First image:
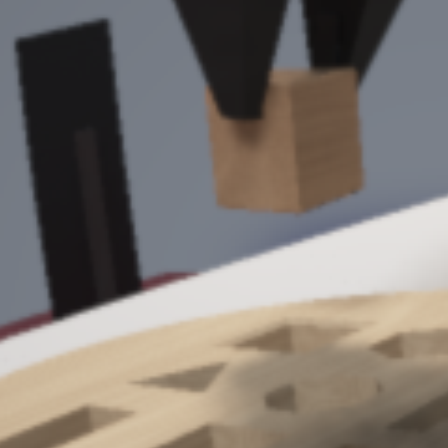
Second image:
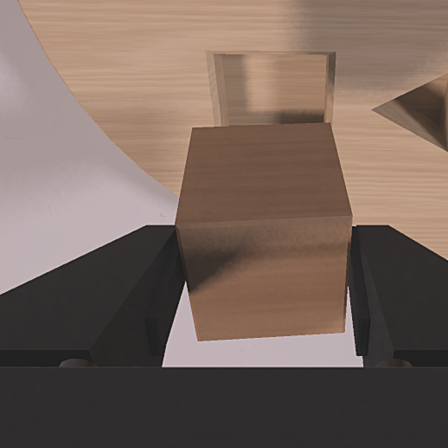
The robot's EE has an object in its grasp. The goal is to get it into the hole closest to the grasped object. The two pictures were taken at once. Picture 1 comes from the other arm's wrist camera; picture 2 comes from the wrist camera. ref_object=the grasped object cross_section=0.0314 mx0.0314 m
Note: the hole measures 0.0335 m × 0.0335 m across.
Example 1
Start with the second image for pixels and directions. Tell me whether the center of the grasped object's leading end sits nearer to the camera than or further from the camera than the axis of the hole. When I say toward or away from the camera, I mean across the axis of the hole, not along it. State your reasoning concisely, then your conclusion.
The second image: leading end at (265,181), hole at (272,108)
The first image: leading end at (291,198), hole at (295,333)
Let g be the gap along the axis, d the offset away from the second image's camera, and s the offset to the right in the second image
s ≈ -0.4 mm
In the second image it looks 17.5 mm out along the axis: 0.51 g + 0.86 d = 17.5
In the first image it looks 39.9 mm out along the axis: 0.97 g + 0.16 d - 0.15 s = 39.9
Solving: g = 41.8 mm, d = -4.4 mm
=> Nearer
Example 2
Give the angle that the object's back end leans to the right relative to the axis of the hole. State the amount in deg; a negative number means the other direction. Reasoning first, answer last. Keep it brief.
Leading end at (265,181)
30 mm back along its center line: (267,262)
If it were straight, that would be at (257,271)
The difference has a component of 9.5 px to the right
At about 4.89 px/mm, that's 9.5 / 4.89 = 1.9 mm
Its back end leans asin(1.9 / 30) = 4° that way, so its leading end points to the left
=> 4
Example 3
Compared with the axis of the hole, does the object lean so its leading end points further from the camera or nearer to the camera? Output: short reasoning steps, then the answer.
If it were straight, the object would be seen about 38° from end-on
It's seen about 33° from end-on
Its back end leans 38 - 33 = 5° nearer to the camera, so its leading end points further from the camera
=> Further
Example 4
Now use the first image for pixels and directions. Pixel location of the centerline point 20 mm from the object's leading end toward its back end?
(285,132)
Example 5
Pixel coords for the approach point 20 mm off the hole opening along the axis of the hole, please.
(288,269)
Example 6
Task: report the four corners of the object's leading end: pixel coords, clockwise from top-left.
(220,207), (283,185), (361,190), (300,214)
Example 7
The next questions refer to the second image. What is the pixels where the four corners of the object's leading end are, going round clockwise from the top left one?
(196,128), (326,123), (324,226), (210,231)
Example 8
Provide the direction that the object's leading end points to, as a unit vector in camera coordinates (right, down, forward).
[-0.07, -0.63, 0.78]
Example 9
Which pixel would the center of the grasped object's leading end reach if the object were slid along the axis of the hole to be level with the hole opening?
(272,95)
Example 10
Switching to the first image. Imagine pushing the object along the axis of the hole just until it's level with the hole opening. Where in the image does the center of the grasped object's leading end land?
(307,334)
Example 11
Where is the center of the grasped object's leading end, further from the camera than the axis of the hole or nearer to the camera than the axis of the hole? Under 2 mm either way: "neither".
Nearer
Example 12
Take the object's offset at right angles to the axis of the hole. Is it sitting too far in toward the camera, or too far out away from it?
Too far in toward the camera
